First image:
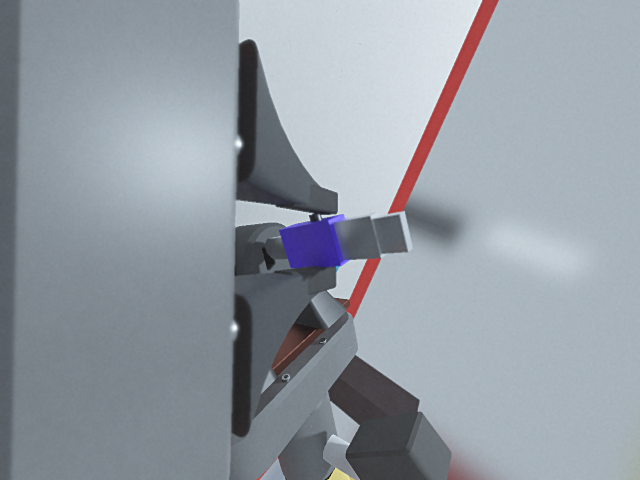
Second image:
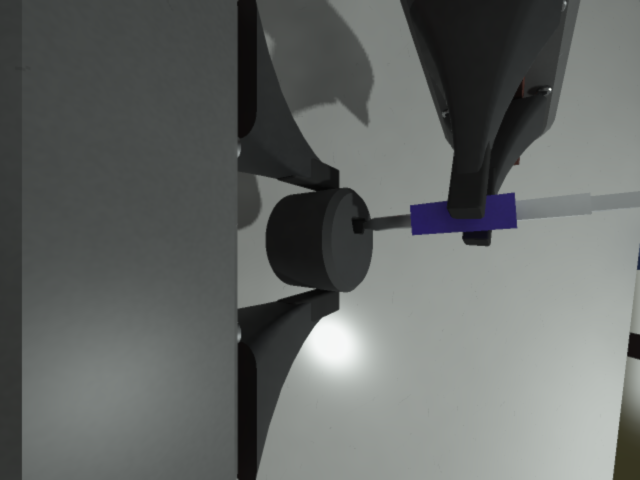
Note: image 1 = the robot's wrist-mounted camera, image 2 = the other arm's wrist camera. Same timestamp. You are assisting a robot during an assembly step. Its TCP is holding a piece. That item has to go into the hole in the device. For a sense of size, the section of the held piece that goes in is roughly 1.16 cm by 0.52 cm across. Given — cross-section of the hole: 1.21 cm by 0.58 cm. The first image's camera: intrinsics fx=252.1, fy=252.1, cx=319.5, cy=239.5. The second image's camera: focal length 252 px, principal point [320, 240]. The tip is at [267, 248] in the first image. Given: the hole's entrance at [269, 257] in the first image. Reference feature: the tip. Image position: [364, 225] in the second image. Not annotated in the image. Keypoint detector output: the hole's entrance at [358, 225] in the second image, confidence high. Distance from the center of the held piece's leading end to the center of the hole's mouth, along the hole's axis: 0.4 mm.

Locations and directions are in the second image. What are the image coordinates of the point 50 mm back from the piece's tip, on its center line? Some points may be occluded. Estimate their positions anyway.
[513, 212]

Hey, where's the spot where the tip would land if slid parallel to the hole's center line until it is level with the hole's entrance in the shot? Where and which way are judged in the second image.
[363, 225]

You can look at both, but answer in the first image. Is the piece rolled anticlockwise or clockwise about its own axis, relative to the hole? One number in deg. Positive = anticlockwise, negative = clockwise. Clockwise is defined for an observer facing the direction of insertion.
+2.0

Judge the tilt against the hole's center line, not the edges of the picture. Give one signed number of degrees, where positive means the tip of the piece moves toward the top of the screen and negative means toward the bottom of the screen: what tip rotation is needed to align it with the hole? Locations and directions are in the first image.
3.2

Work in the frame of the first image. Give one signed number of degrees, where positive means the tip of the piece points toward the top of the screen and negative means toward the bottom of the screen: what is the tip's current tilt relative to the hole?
-3.2

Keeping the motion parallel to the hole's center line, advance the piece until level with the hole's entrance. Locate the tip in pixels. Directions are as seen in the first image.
[266, 248]

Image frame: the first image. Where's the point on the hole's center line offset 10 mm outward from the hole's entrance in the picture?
[282, 257]

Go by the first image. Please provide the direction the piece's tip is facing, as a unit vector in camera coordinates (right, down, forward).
[-0.74, 0.10, 0.67]

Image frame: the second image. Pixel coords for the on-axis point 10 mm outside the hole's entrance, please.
[382, 224]

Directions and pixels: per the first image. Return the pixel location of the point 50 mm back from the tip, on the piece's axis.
[344, 239]

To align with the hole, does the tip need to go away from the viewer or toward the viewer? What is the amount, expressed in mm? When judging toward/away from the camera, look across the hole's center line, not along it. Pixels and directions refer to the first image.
away, 2 mm

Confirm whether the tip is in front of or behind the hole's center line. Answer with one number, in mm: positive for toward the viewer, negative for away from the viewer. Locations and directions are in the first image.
+2

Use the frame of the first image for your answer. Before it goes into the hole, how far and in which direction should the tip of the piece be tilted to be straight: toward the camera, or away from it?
4.8° toward the camera

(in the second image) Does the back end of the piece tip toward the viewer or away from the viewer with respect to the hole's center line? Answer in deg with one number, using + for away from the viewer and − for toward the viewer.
+4.7

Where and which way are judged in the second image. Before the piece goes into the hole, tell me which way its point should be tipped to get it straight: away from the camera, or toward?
Away
